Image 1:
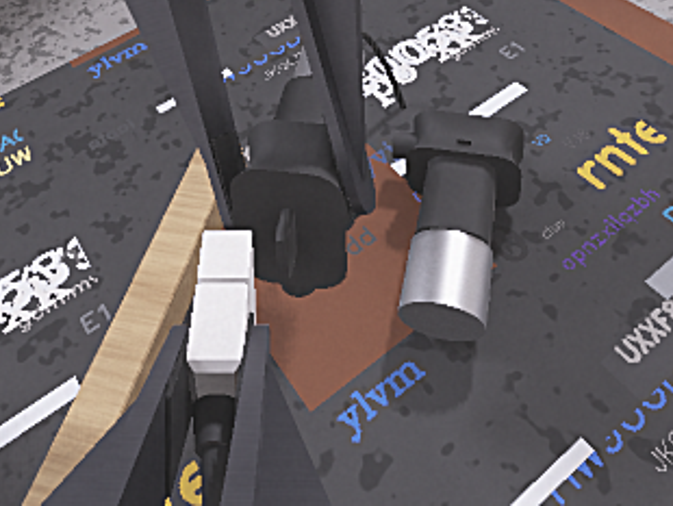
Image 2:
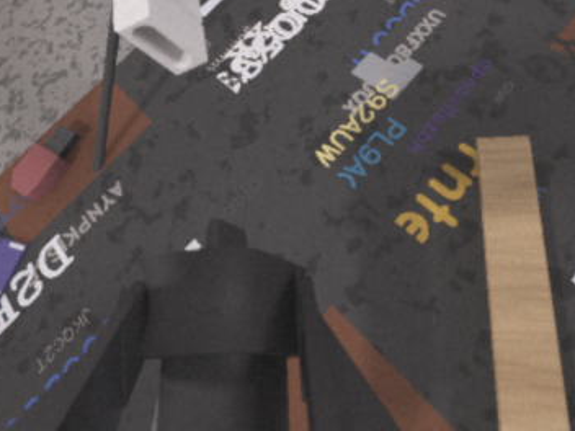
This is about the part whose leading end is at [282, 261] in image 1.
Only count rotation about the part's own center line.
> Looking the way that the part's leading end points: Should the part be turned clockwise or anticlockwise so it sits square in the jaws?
clockwise
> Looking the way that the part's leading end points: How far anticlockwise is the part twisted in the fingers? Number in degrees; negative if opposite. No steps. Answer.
23
